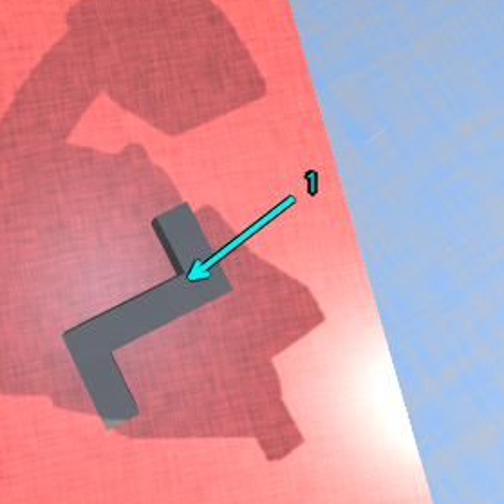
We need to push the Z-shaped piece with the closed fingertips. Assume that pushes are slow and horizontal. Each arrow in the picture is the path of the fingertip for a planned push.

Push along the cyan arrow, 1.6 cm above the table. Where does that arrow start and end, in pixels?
From (292, 199) to (191, 277)

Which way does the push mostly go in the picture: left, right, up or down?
left

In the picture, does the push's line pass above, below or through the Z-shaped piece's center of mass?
Through it

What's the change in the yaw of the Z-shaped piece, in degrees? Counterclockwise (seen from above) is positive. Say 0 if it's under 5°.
0
